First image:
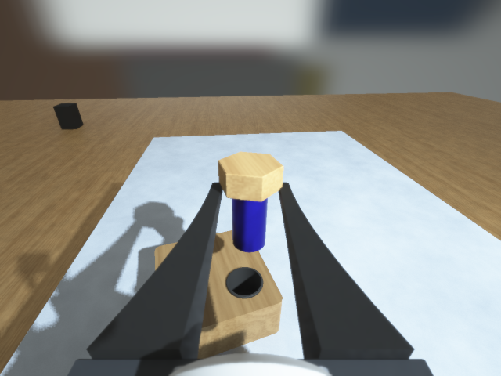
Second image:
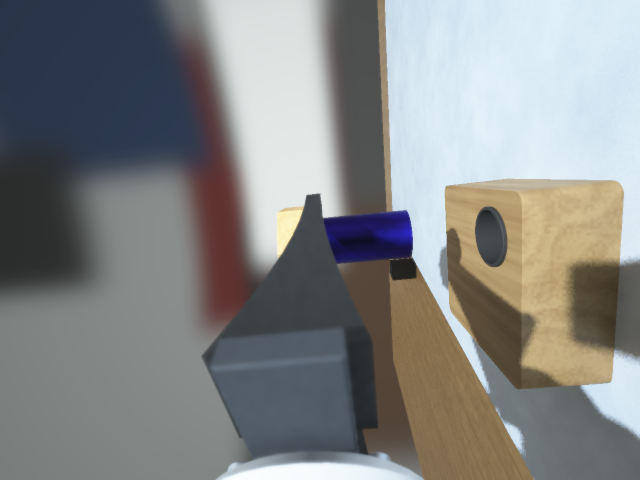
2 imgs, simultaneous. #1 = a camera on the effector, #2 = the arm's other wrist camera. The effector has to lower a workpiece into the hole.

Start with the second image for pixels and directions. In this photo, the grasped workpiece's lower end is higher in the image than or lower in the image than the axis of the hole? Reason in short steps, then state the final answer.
Tip at (407, 234), hole at (487, 237)
Gap along the axis ≈ 38.0 mm
Pushed straight in, it lands at (484, 226)
Its miss has a component of 11.3 px up in the image
Scale that way ≈ 2.01 px/mm
Offset = 11.3 / 2.01 = 5.6 mm
So: Higher
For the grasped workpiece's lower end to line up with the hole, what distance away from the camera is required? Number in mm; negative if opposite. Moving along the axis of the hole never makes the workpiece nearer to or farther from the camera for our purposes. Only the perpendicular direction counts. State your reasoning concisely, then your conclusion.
The second image: tip at (407, 234), hole at (487, 237)
The first image: tip at (249, 240), hole at (244, 281)
Let g be the gap along the axis, d the offset away from the second image's camera, and s the offset downward in the second image
s ≈ -5.6 mm
In the second image it looks 35.8 mm out along the axis: 0.92 g + 0.4 d + 0.01 s = 35.8
In the first image it looks 3.6 mm across the axis (right is positive): -0.5 d - 0.87 s = 3.6
Solving: g = 37.9 mm, d = 2.5 mm
So: -2.5
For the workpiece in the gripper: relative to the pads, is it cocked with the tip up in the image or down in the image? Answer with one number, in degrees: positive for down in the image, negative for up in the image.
1
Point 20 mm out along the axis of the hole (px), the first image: (244, 263)
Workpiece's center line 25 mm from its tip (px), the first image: (249, 213)
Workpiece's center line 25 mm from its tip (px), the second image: (358, 238)
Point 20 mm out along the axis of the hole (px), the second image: (446, 241)
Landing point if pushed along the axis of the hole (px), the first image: (249, 275)
